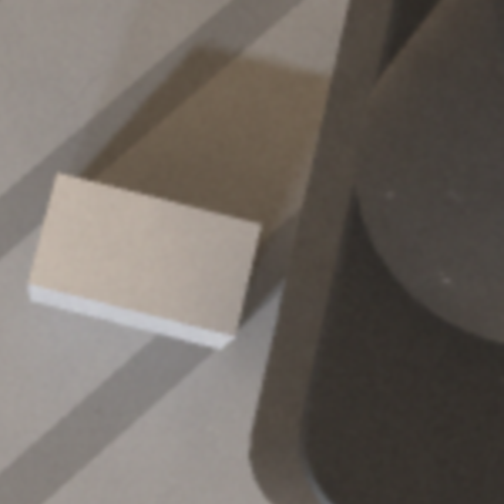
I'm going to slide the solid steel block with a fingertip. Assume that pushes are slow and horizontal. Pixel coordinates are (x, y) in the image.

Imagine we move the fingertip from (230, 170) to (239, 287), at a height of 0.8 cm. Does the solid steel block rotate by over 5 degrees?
Yes.
